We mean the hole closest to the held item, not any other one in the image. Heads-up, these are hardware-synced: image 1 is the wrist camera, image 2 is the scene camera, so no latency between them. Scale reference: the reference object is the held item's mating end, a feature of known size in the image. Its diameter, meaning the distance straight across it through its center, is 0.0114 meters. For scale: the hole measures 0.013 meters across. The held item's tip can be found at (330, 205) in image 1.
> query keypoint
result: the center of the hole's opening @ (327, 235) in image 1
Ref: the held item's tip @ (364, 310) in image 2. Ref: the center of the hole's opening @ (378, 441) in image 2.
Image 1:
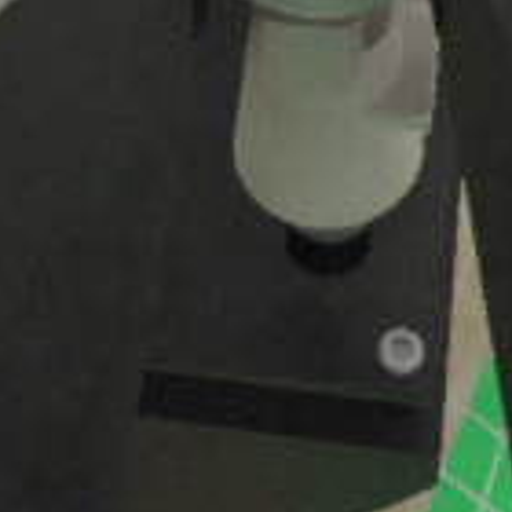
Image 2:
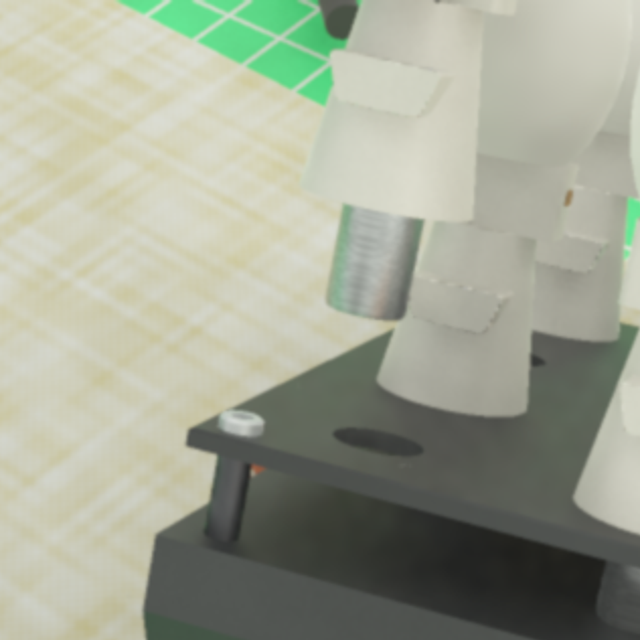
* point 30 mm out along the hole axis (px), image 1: (327, 120)
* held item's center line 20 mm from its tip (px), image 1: (327, 121)
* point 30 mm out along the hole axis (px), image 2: (419, 231)
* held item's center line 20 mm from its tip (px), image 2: (392, 167)
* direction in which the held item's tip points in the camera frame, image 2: [-0.19, 0.95, 0.25]
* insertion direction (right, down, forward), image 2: [-0.19, 0.95, 0.26]
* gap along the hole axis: 17.8 mm
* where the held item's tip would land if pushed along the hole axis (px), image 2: (340, 434)
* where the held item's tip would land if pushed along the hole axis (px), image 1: (330, 270)
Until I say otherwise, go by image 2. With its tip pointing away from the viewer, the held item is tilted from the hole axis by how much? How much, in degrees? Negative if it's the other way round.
-0.9
